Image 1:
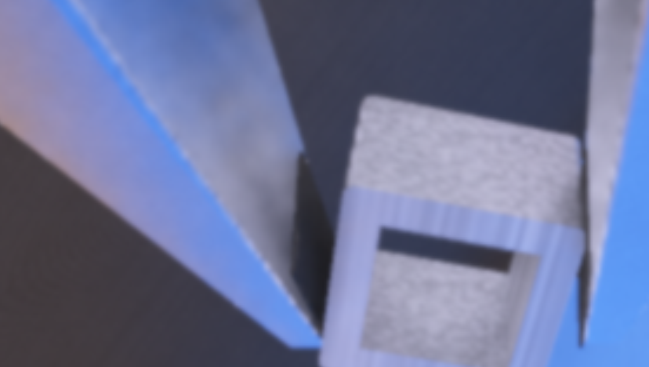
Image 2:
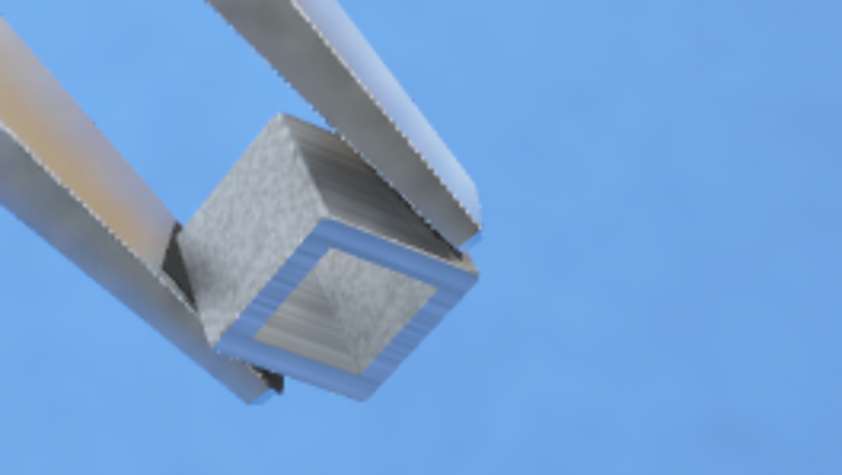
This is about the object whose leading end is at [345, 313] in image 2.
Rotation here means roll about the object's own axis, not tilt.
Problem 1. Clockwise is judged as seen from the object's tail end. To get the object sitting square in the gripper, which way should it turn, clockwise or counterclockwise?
Counterclockwise
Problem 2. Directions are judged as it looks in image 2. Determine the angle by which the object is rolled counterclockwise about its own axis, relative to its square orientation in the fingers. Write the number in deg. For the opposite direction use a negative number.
14
